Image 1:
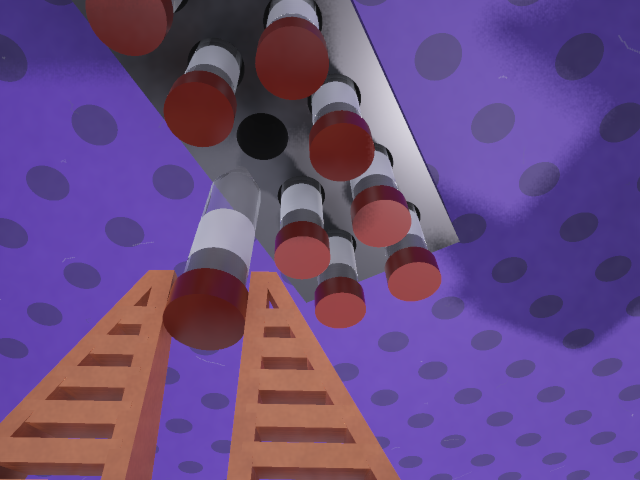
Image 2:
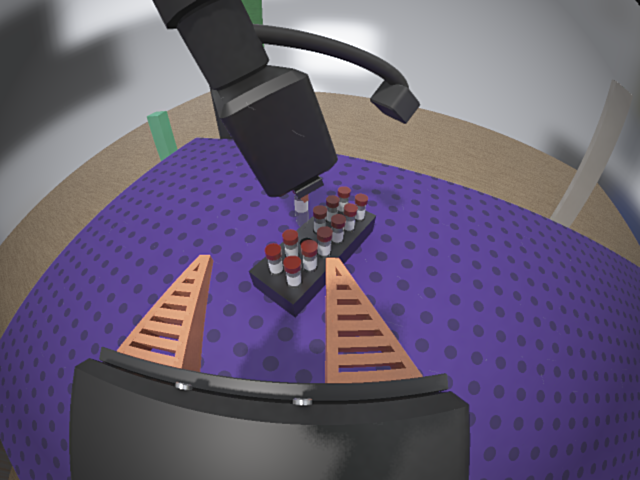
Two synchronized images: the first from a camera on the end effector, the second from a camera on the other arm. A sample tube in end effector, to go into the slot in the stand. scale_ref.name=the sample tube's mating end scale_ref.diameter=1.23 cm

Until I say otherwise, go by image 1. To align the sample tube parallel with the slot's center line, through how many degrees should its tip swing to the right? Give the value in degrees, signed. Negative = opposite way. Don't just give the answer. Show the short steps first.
Tip at [241, 171]
50 mm back along its center line: [207, 311]
If it were straight, that would be at [218, 310]
The difference has a component of 11.4 px to the left
At about 5.55 px/mm, that's 11.4 / 5.55 = 2.1 mm
Its tail end leans asin(2.1 / 50) = 2° that way, so its tip points to the right
=> -2
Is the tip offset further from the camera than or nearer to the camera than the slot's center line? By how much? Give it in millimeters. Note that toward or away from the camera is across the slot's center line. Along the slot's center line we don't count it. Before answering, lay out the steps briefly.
Image 1: tip at [241, 171], slot at [262, 137]
Image 2: tip at [303, 229], slot at [306, 242]
Let g be the gap along the axis, d the offset away from image 1's camera, and s the offset to the right in image 1
s ≈ -4.3 mm
In image 1 it looks 9.3 mm out along the axis: 0.45 g + 0.89 d + 0.03 s = 9.3
In image 2 it looks 13.7 mm out along the axis: 0.68 g - 0.13 d - 0.72 s = 13.7
Solving: g = 16.1 mm, d = 2.5 mm
=> 2.5 mm further
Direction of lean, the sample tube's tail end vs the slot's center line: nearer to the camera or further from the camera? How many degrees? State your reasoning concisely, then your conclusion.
If it were straight, the sample tube would be seen about 31° from end-on
It's seen about 32° from end-on
Its tail end leans 32 - 31 = 1° further from the camera, so its tip points nearer to the camera
=> 1° further
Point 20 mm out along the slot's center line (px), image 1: [258, 173]
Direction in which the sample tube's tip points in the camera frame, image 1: [0.01, -0.62, 0.78]
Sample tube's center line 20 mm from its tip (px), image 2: [301, 213]
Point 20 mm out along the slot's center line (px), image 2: [306, 228]
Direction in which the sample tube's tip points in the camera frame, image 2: [0.02, 0.71, 0.71]
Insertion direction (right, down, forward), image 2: [0.00, 0.68, 0.73]
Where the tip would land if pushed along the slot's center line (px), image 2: [303, 240]
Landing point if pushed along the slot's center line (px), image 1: [246, 142]
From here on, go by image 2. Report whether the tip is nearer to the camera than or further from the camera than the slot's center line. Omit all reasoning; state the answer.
Further
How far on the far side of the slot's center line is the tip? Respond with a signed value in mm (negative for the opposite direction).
3.9
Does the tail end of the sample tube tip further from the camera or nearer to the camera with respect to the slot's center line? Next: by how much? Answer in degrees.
2° further
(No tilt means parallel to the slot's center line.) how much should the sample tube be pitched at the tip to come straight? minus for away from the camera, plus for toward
-2°
